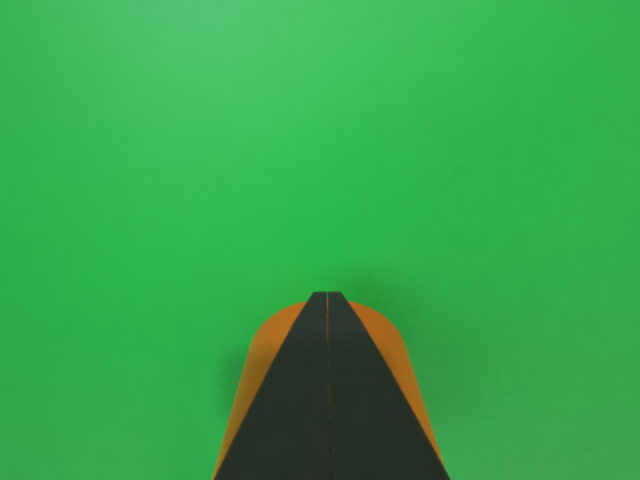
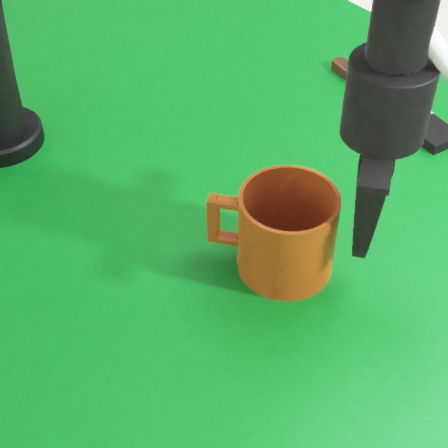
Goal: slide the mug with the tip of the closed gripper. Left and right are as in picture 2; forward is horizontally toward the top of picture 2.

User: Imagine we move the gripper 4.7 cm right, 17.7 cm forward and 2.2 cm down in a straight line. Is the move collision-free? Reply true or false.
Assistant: true
